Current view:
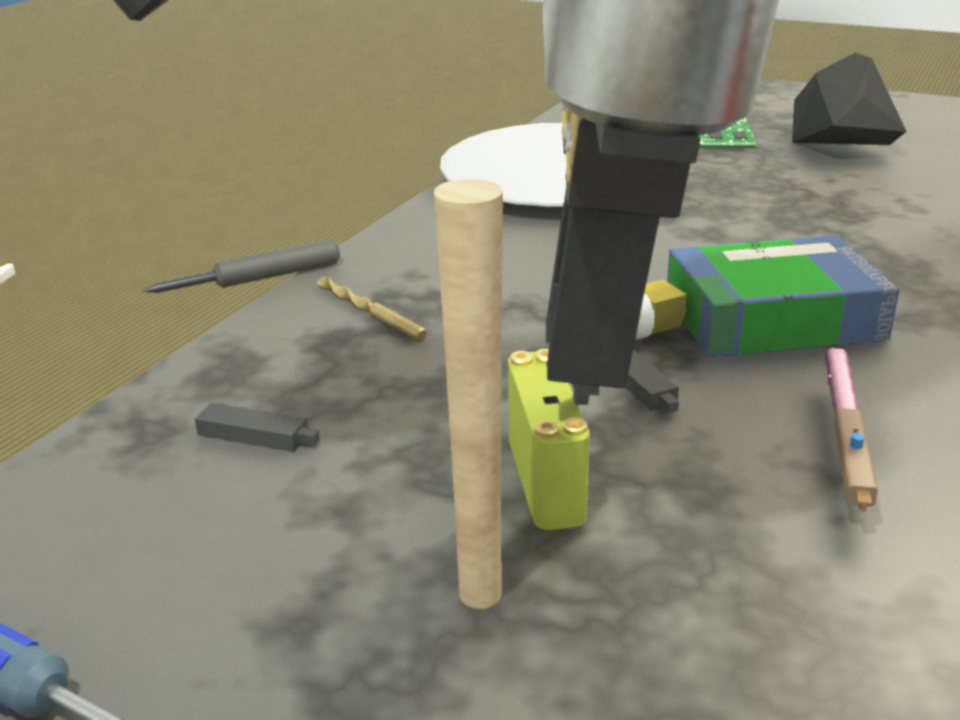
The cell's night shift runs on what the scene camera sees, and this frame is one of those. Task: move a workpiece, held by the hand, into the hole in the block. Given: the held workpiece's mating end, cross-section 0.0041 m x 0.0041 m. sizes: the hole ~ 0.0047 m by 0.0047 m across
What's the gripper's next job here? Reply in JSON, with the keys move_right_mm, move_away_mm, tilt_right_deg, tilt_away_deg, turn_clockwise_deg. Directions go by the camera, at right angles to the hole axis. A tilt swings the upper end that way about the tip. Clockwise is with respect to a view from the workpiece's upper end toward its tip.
{"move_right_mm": -8.6, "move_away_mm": 1.0, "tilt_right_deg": -7, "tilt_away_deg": 2, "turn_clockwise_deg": 1}
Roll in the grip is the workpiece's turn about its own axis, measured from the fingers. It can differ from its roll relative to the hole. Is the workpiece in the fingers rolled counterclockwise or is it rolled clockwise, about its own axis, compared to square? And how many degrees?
Can't tell exactly from this view: probably between 7° clockwise and 26° counterclockwise. I'd look again from closer, or from another side.
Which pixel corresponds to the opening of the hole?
(551, 400)
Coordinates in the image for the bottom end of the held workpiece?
(580, 401)
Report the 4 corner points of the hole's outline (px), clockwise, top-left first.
(541, 396), (557, 395), (560, 403), (544, 404)
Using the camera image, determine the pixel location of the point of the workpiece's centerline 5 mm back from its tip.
(582, 387)
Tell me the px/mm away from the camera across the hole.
1.8
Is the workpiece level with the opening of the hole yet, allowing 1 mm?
yes
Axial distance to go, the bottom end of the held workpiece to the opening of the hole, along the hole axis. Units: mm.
0.5 mm
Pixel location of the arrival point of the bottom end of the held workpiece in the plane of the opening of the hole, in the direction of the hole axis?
(580, 402)
